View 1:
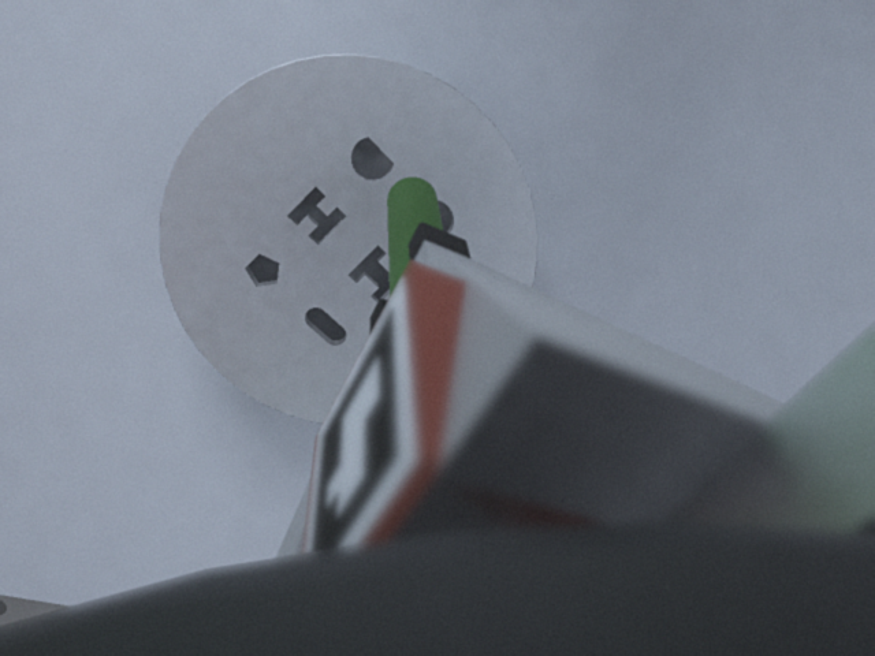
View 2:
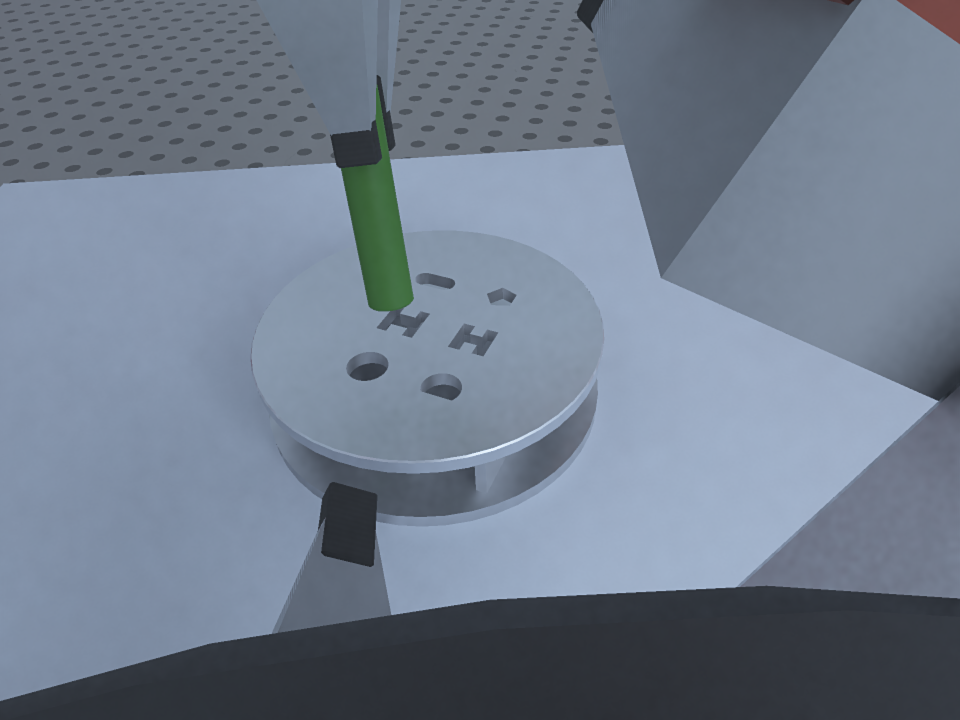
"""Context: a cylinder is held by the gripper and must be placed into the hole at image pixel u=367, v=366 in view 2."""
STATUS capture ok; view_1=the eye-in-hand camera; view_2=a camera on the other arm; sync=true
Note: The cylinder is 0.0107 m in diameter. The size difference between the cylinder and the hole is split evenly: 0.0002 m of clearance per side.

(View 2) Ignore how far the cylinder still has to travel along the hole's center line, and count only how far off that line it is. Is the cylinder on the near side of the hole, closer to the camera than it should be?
Yes
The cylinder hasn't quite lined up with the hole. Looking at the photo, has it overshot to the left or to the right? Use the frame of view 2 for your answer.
It has overshot to the right.
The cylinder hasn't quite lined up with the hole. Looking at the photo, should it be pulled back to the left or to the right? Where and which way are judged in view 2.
It should be pulled back to the left.
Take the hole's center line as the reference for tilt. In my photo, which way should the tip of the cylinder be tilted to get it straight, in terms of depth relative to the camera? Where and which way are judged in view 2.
Away from the camera
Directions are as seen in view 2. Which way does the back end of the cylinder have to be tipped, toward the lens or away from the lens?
Toward the lens
